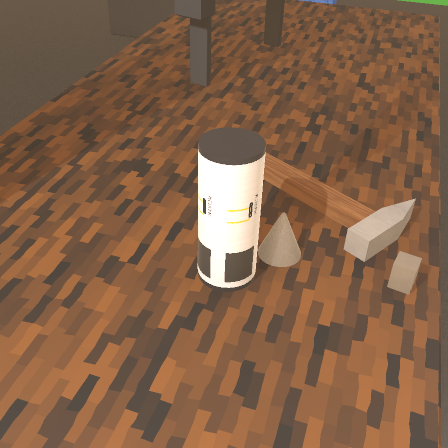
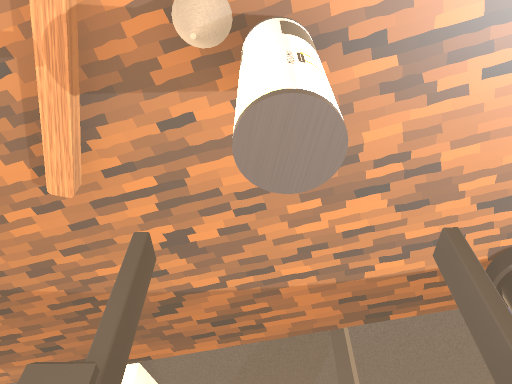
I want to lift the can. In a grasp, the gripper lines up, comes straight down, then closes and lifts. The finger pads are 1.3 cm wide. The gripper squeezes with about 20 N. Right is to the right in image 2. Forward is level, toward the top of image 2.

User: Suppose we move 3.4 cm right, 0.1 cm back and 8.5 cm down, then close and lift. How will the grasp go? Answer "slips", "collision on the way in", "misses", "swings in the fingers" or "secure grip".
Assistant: collision on the way in
